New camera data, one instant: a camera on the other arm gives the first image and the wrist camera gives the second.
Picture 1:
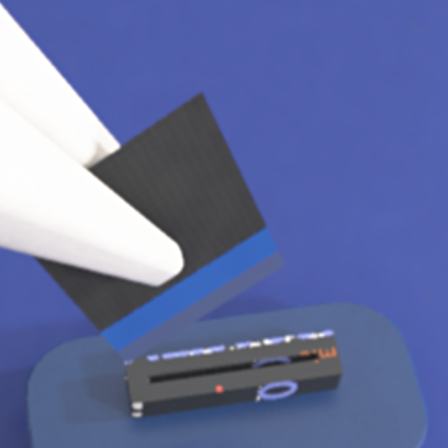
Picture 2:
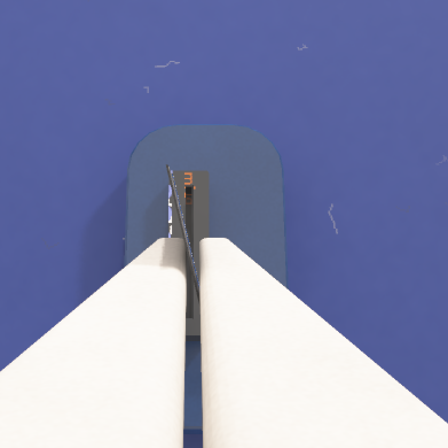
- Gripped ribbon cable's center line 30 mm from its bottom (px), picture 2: (190, 259)
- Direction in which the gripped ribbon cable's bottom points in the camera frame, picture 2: [-0.01, -0.06, 1.00]
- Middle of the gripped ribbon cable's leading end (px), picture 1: (204, 313)

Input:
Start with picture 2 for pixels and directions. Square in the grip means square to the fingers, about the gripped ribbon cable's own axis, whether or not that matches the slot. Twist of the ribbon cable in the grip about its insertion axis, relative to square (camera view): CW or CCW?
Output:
CCW

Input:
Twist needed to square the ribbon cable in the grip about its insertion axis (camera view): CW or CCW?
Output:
CW

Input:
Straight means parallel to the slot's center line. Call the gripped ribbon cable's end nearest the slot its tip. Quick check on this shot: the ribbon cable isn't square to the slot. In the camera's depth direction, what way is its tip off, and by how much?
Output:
Away from the camera, 22.1°

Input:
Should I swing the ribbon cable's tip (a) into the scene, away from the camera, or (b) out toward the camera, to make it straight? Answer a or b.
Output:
b
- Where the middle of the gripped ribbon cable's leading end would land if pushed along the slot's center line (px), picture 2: (189, 276)
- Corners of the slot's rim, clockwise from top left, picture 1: (148, 375), (316, 351), (318, 358), (149, 382)
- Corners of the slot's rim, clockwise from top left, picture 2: (185, 186), (192, 186), (192, 317), (185, 317)
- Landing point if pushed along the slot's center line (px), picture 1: (200, 372)
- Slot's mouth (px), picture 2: (188, 250)

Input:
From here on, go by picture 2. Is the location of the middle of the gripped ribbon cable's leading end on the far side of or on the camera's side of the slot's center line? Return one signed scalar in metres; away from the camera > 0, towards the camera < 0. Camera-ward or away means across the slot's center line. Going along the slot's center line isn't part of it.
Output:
-0.006

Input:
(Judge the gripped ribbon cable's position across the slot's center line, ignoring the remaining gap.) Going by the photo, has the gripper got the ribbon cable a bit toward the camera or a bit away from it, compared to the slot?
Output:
A bit toward the camera, 6 mm.

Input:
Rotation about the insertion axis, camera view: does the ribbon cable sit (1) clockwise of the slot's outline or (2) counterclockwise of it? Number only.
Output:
2
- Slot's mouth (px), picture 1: (233, 366)
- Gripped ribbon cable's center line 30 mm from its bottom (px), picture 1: (126, 197)
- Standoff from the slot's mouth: 0.017 m
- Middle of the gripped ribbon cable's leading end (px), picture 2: (189, 249)
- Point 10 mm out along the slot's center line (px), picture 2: (188, 233)
